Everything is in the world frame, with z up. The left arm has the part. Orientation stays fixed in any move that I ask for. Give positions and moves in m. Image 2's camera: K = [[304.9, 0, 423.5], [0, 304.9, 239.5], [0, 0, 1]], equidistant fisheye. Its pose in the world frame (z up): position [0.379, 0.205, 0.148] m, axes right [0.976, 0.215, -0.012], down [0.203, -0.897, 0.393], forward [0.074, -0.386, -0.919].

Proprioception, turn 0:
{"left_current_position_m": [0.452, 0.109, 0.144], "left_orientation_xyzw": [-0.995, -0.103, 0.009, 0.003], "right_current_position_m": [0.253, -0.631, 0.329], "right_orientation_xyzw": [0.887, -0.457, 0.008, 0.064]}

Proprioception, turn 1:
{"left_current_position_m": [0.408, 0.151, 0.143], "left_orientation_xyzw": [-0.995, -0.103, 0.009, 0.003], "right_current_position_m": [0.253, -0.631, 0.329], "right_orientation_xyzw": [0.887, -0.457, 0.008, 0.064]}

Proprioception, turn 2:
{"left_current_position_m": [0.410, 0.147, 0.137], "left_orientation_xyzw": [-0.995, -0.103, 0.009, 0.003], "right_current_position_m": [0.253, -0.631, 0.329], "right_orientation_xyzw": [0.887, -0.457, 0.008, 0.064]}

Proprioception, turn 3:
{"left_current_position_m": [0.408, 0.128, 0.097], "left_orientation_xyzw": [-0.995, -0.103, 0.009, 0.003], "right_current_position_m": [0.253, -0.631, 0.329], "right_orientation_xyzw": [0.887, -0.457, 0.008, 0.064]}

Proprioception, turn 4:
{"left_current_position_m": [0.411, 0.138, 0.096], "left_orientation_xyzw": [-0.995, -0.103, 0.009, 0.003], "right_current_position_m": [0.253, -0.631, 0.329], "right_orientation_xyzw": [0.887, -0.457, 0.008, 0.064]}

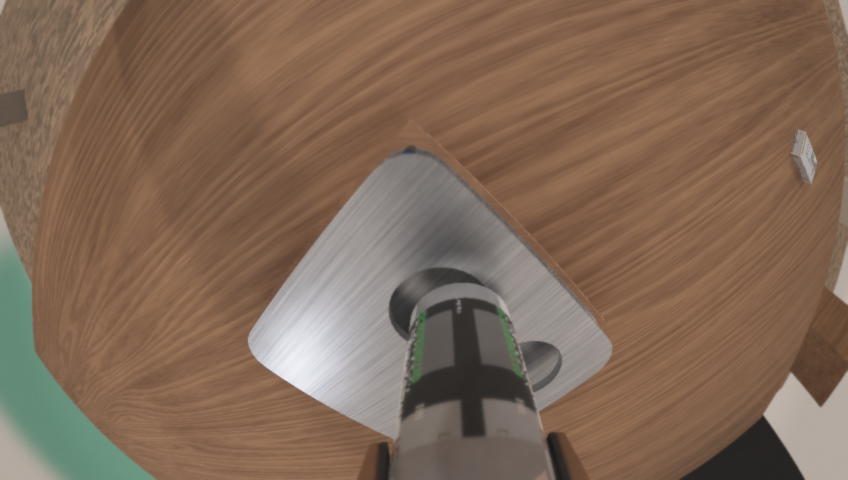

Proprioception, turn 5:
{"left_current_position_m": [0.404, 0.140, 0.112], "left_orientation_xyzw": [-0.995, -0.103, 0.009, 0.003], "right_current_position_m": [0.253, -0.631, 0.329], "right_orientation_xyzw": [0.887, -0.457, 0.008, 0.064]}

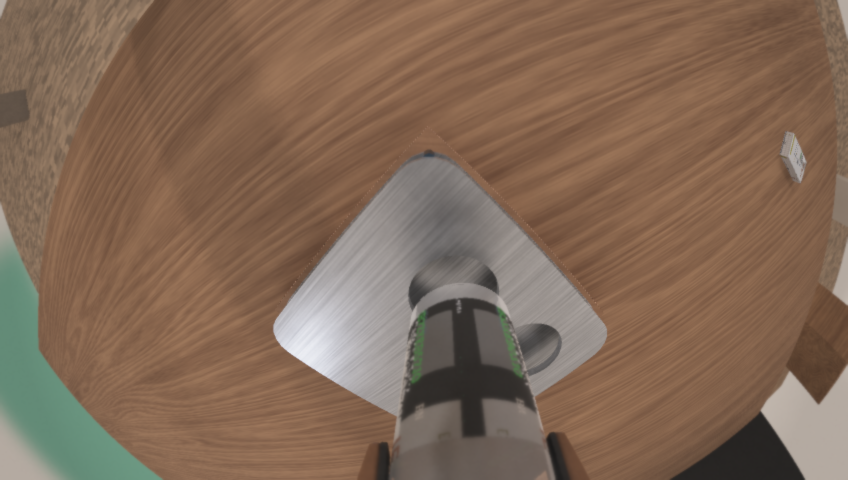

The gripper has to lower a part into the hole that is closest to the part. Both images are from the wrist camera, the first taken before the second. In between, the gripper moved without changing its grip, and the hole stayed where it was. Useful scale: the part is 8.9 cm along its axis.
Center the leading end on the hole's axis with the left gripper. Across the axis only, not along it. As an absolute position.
[0.403, 0.140, 0.112]
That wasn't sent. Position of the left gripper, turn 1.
[0.408, 0.151, 0.143]
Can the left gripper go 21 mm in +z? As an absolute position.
[0.404, 0.140, 0.133]
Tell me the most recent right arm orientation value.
[0.887, -0.457, 0.008, 0.064]
